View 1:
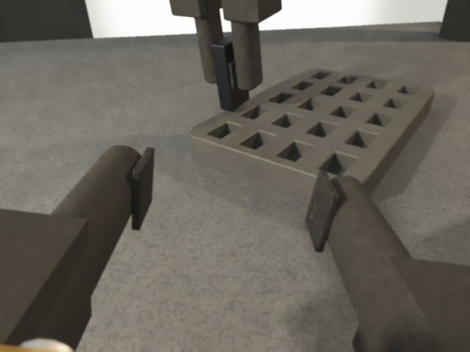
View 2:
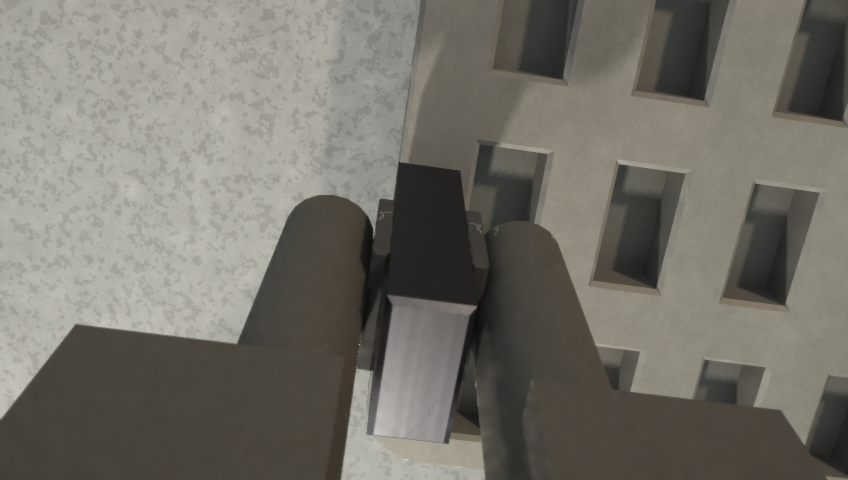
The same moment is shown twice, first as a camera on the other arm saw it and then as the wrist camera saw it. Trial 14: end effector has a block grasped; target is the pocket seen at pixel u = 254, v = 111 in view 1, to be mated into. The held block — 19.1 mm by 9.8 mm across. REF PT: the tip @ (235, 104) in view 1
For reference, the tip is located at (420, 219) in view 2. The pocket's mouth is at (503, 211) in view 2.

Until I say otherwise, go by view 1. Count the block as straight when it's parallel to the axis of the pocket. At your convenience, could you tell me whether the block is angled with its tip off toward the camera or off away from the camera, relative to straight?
Away
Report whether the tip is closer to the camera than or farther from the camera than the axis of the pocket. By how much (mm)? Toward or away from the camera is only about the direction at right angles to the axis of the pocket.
5.7 mm farther
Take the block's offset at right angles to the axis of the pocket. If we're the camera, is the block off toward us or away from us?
away from us
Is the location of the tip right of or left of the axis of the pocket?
left
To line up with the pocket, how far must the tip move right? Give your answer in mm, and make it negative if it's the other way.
+12.6
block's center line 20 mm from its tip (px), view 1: (231, 76)
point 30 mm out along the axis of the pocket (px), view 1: (255, 65)
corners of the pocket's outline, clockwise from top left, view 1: (238, 115), (256, 105), (270, 108), (253, 118)
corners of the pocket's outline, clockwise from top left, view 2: (480, 145), (548, 154), (525, 273), (459, 264)
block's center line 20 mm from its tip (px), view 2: (420, 279)
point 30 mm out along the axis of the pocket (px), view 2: (532, 271)
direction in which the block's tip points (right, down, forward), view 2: [0.00, -0.44, 0.90]
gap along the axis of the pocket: 2.8 mm
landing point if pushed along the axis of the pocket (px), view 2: (420, 214)
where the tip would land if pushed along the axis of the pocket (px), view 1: (235, 108)
